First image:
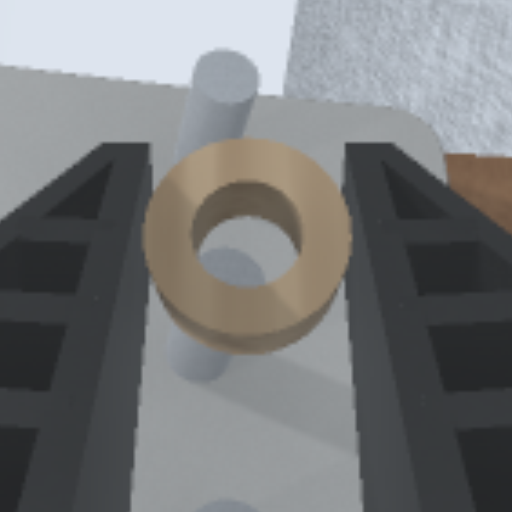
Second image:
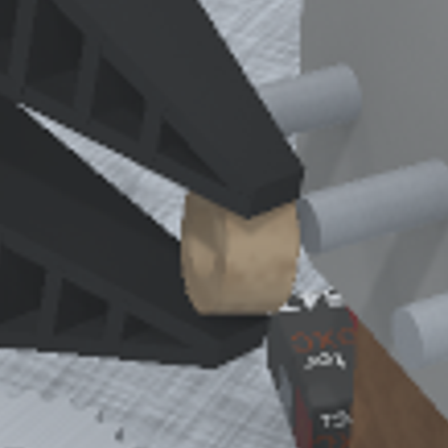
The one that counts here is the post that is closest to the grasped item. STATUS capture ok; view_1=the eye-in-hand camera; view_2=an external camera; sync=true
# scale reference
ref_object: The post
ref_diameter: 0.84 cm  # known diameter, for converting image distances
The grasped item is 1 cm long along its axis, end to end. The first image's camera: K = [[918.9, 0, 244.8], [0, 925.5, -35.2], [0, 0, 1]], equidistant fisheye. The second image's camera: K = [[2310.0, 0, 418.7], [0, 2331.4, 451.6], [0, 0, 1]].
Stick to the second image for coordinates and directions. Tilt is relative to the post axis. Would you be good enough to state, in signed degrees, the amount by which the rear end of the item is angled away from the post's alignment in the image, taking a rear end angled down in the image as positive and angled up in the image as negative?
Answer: -15°
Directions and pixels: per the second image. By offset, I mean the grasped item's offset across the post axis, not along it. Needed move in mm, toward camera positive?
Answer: 0.9 mm
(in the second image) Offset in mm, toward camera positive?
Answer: -0.9 mm
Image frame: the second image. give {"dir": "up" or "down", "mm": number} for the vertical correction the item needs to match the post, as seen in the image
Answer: {"dir": "up", "mm": 0.9}
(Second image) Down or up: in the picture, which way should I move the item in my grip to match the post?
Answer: up
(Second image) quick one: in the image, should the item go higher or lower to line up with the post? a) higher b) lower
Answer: a
